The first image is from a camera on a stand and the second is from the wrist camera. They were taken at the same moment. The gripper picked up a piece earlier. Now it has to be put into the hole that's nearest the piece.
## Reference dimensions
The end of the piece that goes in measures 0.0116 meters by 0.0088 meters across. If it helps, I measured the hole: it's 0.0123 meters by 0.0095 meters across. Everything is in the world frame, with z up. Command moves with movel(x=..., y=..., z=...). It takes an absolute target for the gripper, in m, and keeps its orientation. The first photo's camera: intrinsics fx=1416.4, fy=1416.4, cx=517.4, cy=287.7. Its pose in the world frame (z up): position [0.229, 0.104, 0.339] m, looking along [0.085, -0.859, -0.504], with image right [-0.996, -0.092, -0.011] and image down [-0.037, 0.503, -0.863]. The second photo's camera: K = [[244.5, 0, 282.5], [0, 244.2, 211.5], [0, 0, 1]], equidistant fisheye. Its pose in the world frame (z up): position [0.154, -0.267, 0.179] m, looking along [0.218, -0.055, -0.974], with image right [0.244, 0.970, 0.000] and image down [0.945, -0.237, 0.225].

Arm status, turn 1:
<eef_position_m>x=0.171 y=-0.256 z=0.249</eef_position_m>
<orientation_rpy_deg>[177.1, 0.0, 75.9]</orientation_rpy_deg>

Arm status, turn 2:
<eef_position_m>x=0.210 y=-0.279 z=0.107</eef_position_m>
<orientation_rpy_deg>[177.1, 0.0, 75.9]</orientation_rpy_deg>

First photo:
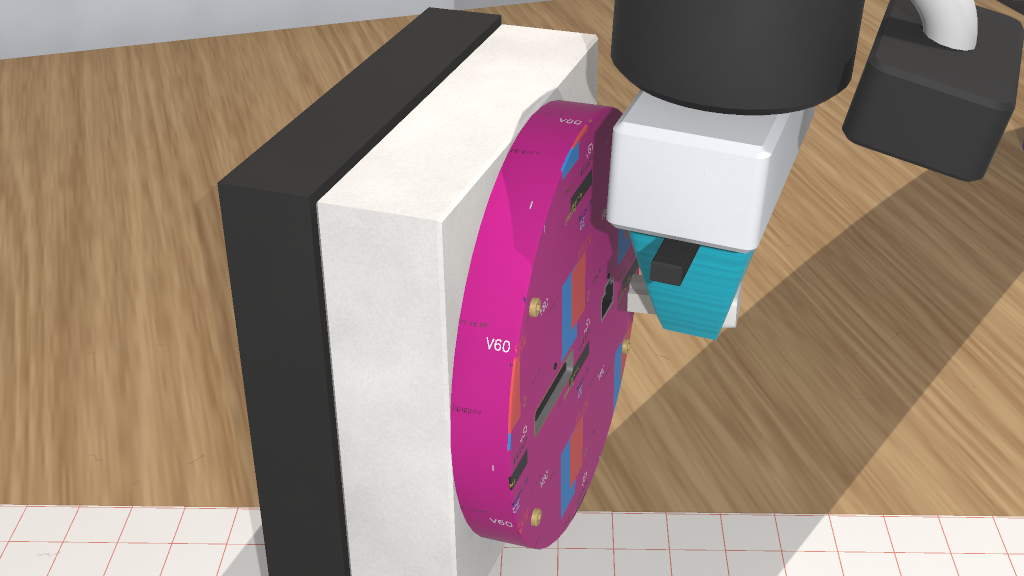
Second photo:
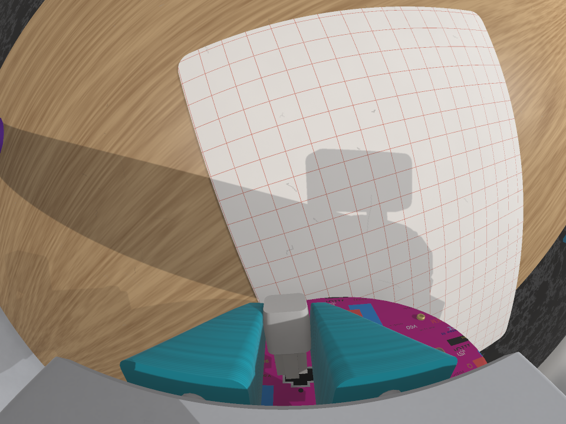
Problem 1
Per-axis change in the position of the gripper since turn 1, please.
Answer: x=0.039 y=-0.023 z=-0.142
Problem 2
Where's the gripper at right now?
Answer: x=0.210 y=-0.279 z=0.107
